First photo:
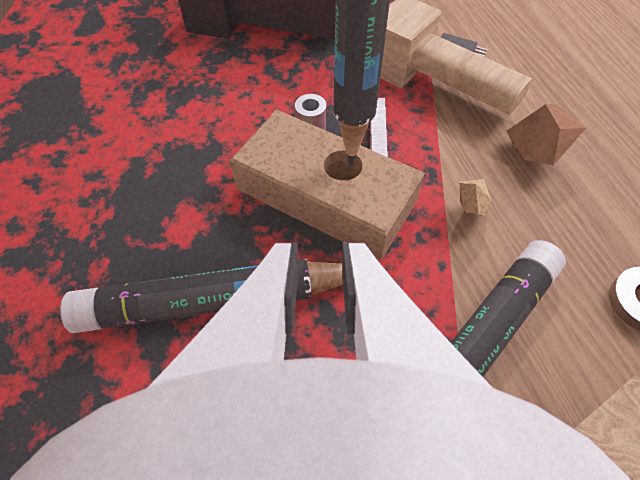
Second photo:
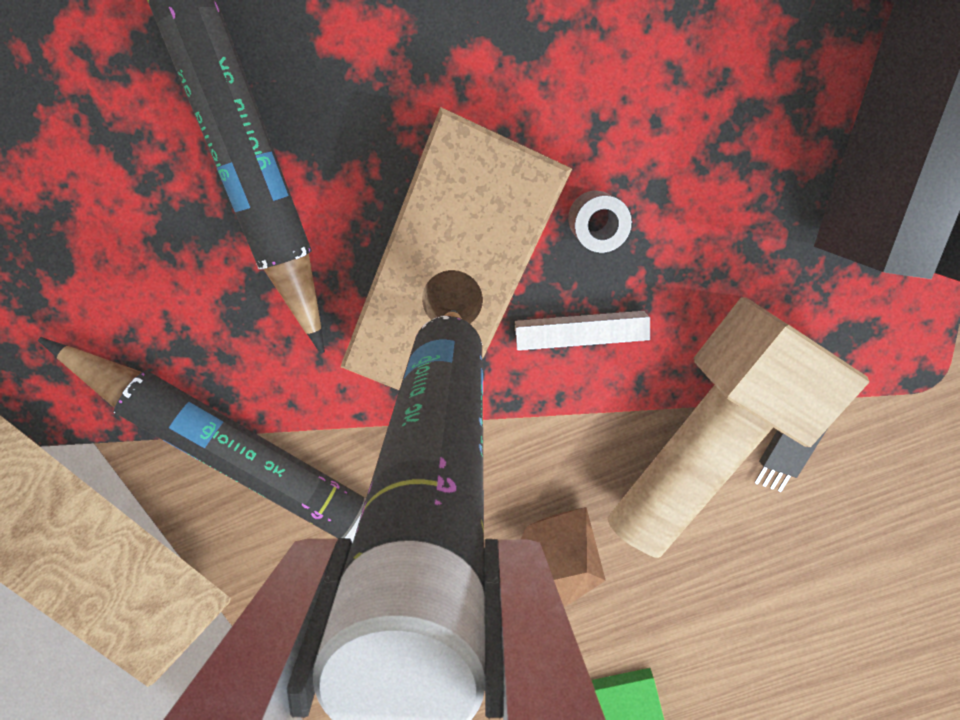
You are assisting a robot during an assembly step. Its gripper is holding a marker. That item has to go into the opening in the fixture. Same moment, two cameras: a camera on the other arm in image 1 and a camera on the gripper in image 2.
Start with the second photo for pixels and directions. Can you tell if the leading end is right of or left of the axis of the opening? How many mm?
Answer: right, 0.9 mm
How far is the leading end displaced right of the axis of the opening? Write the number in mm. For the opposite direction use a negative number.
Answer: +0.9
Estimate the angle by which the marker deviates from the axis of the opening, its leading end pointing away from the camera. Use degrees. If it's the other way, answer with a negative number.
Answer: 0
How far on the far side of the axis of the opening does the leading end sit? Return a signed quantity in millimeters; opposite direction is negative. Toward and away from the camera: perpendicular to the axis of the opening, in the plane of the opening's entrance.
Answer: +3.7
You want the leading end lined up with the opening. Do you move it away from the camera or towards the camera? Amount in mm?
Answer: towards, 3.7 mm
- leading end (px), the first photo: (350, 163)
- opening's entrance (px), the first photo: (343, 165)
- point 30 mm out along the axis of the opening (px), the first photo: (345, 121)
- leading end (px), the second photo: (453, 312)
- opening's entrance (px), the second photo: (452, 300)
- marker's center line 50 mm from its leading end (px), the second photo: (445, 369)
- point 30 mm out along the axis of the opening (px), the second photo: (447, 328)
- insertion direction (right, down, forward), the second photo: [0.00, -0.35, 0.94]
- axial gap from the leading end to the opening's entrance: 1.3 mm
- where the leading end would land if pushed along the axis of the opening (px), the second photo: (453, 311)
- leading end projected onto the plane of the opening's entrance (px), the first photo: (350, 165)
